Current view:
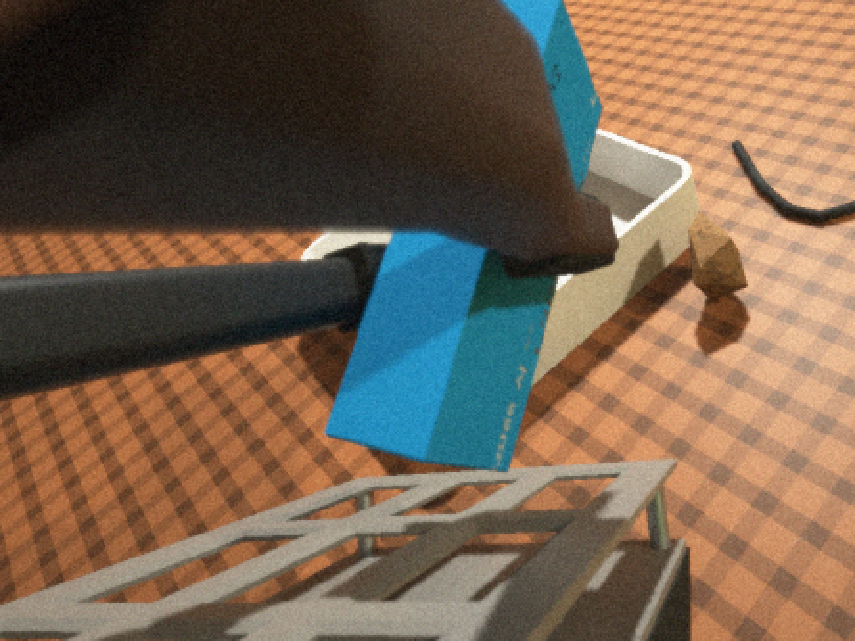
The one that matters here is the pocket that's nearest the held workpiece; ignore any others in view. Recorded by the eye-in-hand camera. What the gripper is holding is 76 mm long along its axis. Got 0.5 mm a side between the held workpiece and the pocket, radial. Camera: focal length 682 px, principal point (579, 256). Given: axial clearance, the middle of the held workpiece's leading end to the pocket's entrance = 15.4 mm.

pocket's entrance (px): (477, 552)
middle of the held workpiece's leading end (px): (427, 457)
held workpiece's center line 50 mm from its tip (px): (509, 177)
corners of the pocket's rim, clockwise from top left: (364, 596), (477, 523), (563, 519), (477, 595)
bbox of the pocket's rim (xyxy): [364, 519, 563, 596]
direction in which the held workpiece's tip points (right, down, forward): [-0.24, 0.93, -0.28]
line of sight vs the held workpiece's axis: 87°
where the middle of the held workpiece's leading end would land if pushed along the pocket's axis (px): (434, 557)
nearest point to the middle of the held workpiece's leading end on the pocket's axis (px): (469, 452)
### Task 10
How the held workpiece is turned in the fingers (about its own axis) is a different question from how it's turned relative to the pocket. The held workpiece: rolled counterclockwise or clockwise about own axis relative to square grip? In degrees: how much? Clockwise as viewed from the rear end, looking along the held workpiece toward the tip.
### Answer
counterclockwise, 11°
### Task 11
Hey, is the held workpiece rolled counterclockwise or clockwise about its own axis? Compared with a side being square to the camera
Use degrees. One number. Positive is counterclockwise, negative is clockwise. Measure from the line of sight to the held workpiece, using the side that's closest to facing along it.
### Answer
-25
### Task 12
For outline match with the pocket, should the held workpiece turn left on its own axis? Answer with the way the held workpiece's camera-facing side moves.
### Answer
yes
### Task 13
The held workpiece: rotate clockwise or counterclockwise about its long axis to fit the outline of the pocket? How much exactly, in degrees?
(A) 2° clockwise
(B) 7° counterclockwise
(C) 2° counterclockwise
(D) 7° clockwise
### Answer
A
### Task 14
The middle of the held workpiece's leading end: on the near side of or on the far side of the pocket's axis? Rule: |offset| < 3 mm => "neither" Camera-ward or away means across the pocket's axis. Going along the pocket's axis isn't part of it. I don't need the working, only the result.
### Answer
neither
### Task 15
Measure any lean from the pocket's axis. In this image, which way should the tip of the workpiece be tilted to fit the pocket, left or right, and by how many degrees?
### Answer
Right, 21 degrees
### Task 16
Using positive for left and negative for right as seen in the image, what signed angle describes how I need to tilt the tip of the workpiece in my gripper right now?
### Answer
-21°
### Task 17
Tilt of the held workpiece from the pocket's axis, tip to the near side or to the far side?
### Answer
near side
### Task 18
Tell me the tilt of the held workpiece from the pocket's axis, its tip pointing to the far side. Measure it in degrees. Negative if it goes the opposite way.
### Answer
-5
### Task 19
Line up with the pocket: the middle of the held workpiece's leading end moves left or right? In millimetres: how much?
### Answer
right, 7 mm
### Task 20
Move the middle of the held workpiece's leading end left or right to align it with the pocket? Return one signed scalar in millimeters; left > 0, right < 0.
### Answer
-7
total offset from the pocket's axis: 7 mm
